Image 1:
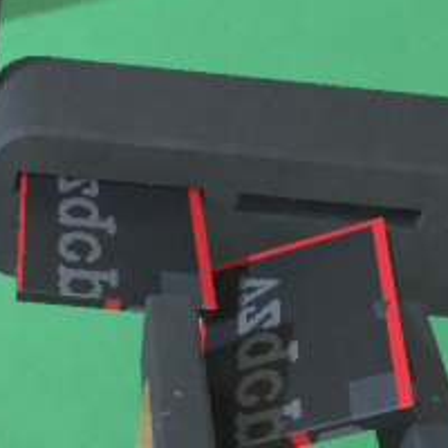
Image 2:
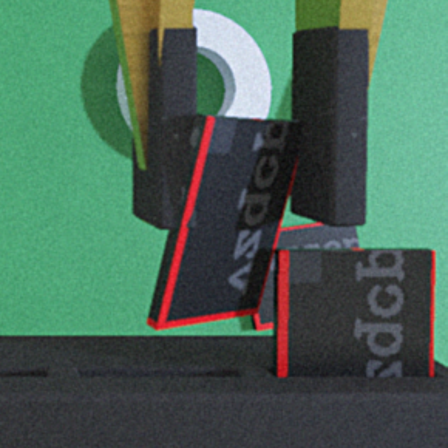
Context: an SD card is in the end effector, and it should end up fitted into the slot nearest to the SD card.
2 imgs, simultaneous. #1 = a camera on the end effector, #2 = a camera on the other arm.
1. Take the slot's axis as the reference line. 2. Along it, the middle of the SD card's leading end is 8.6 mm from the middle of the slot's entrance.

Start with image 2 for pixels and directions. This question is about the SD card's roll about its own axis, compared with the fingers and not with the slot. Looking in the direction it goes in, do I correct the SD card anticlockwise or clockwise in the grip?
clockwise
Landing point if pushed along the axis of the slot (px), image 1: (283, 201)
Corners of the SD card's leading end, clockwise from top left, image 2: (145, 324), (246, 309), (257, 314), (156, 331)
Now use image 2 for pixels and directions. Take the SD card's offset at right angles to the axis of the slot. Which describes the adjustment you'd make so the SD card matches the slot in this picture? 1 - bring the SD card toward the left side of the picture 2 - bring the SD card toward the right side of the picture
1
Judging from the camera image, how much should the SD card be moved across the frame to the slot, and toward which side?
6.6 mm toward the left
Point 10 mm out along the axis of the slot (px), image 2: (160, 308)
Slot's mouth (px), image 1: (328, 212)
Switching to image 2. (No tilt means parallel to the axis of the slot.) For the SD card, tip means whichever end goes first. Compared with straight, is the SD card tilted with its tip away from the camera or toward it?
It's tilted with its tip away from the camera.
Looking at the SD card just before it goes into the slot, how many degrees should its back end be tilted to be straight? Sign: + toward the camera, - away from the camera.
-5°
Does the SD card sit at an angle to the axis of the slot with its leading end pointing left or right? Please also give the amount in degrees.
Left, 12°
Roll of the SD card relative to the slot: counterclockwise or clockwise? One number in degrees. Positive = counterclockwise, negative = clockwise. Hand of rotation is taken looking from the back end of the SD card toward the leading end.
34
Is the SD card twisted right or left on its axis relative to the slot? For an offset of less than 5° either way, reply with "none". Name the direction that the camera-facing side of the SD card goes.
Right
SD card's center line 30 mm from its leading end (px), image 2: (251, 131)
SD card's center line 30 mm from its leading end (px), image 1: (302, 424)
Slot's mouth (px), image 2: (159, 371)
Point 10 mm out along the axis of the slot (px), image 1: (344, 269)
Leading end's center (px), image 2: (204, 319)
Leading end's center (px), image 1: (294, 249)
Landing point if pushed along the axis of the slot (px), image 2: (203, 374)
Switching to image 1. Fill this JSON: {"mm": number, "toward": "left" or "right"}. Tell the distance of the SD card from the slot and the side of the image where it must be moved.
{"mm": 5.5, "toward": "right"}
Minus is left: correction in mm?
5.5 mm
